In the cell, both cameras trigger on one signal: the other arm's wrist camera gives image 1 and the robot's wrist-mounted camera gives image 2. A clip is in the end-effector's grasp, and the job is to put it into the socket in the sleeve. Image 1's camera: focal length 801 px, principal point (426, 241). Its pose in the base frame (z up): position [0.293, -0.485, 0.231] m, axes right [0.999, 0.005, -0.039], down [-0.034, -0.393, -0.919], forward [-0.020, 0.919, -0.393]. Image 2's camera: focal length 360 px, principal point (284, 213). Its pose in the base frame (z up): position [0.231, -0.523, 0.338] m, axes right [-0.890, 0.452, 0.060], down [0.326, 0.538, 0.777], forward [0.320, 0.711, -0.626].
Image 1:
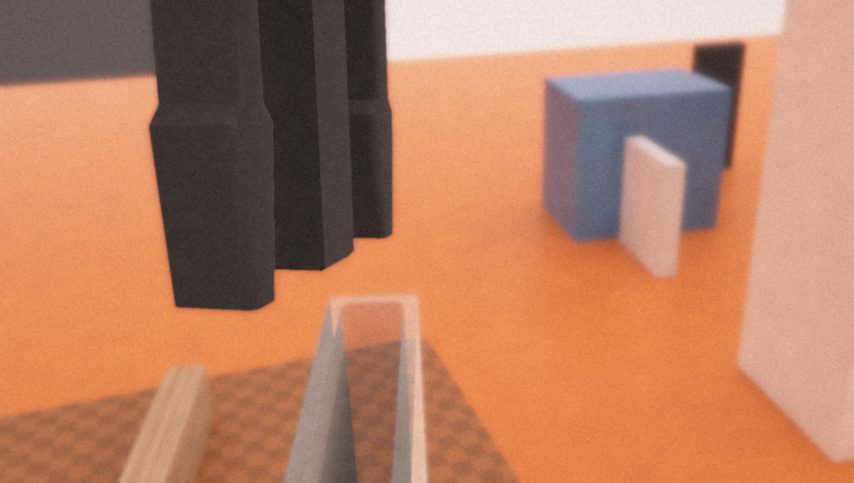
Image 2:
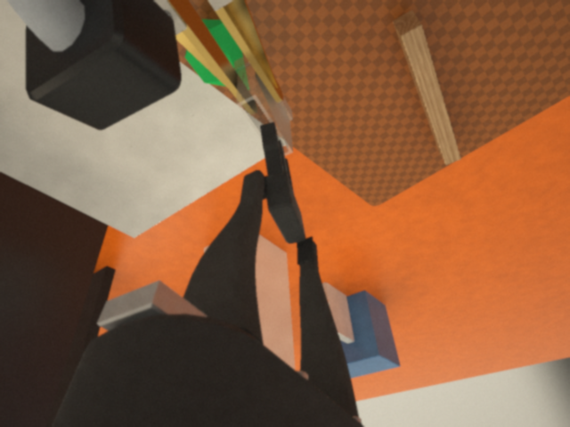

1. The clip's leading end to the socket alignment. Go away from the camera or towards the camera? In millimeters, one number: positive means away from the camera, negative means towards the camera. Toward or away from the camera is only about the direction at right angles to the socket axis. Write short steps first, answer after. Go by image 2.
Image 2: leading end at (275, 145), socket at (266, 129)
Image 1: leading end at (305, 263), socket at (359, 392)
Let g be the gap along the axis, d the offset away from image 2's camera, and s the offset to the right in image 2
s ≈ 3.9 mm
In image 2 it looks 7.5 mm out along the axis: 0.61 g + 0.79 d - 0.01 s = 7.5
In image 1 it looks 12.2 mm out along the axis: 0.83 g + 0.46 d + 0.31 s = 12.2
Solving: g = 13.9 mm, d = -1.2 mm
So: 1.2

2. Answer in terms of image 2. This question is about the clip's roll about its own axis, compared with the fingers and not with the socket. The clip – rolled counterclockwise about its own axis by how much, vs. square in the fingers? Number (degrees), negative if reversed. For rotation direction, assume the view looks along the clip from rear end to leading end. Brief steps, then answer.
Across its leading end, its midline runs from (268, 146) to (281, 143)
Square in the fingers, that would run from (269, 148) to (281, 142)
So it's rolled about 17° clockwise
So: -17

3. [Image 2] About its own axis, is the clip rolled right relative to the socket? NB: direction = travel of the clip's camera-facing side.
Yes

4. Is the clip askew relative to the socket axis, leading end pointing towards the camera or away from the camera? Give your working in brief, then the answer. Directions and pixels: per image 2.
If it were straight, the clip would be seen about 40° from end-on
It's seen about 53° from end-on
Its rear end leans 53 - 40 = 13° away from the camera, so its leading end points towards the camera
So: Towards

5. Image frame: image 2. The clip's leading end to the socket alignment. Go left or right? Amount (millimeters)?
Left, 3.9 mm

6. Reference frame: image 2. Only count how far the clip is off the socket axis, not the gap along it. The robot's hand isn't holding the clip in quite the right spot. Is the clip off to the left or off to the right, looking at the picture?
It's off to the right.
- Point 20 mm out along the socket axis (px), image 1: (343, 202)
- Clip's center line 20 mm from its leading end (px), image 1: (293, 40)
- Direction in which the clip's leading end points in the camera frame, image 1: [0.03, 0.98, 0.18]
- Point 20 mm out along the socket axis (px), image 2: (267, 155)
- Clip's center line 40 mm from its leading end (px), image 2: (287, 217)
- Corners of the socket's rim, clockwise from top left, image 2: (240, 105), (254, 98), (289, 151), (277, 156)
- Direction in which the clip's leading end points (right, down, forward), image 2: [-0.15, -0.88, 0.45]
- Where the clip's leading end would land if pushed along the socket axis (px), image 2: (274, 127)
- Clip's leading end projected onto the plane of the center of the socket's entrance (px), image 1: (319, 390)
